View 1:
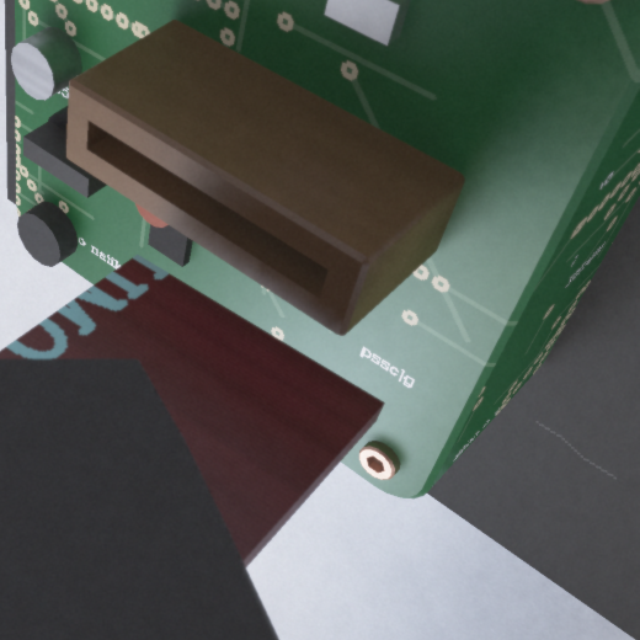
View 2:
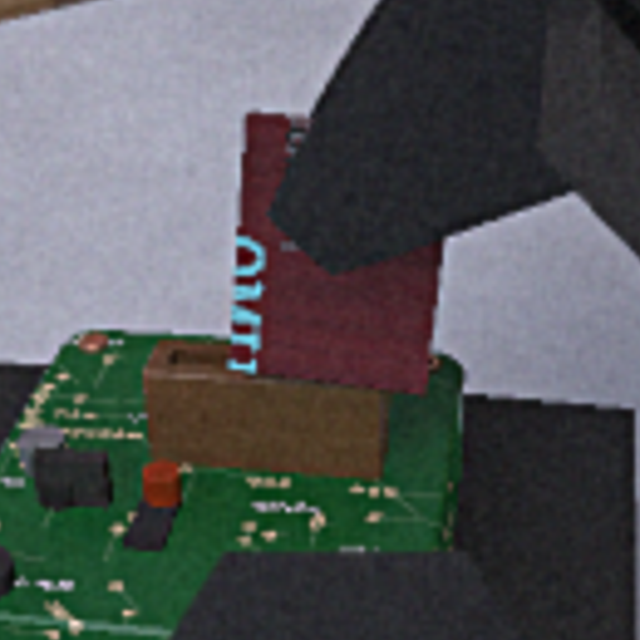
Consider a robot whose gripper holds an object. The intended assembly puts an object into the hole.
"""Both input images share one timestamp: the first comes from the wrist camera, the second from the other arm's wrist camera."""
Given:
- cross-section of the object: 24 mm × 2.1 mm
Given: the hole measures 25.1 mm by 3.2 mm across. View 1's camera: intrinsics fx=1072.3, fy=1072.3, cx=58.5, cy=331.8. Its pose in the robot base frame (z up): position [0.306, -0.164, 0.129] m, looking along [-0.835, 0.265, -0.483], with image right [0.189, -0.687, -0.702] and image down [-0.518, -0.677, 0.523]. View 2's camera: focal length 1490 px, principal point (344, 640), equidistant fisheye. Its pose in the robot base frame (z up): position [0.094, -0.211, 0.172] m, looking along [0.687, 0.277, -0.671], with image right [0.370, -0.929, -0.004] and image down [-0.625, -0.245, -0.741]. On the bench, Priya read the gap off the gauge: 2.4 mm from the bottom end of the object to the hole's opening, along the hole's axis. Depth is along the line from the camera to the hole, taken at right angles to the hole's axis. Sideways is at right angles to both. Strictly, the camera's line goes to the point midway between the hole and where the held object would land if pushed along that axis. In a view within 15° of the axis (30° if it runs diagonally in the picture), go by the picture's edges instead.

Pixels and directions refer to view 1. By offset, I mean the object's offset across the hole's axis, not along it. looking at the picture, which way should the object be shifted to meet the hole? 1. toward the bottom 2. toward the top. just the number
2
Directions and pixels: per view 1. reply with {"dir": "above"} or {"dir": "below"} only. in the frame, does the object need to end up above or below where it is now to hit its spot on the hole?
{"dir": "above"}
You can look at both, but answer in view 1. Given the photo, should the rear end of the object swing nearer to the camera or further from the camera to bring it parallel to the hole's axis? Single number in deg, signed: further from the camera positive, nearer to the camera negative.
+9
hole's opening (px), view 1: (198, 204)
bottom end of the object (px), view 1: (252, 332)
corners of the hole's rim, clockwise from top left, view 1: (88, 120), (328, 269), (319, 298), (86, 149)
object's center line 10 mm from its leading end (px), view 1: (183, 393)
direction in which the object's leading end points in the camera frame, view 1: [0.64, -0.46, 0.62]
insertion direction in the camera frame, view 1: [0.70, -0.52, 0.48]
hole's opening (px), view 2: (266, 362)
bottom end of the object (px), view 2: (327, 379)
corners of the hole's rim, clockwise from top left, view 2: (173, 349), (366, 362), (363, 376), (167, 362)
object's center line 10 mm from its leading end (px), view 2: (334, 302)
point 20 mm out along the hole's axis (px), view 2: (261, 220)
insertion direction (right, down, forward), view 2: [0.00, 0.74, 0.67]
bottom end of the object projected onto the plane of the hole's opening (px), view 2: (327, 395)
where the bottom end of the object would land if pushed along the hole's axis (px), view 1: (270, 317)
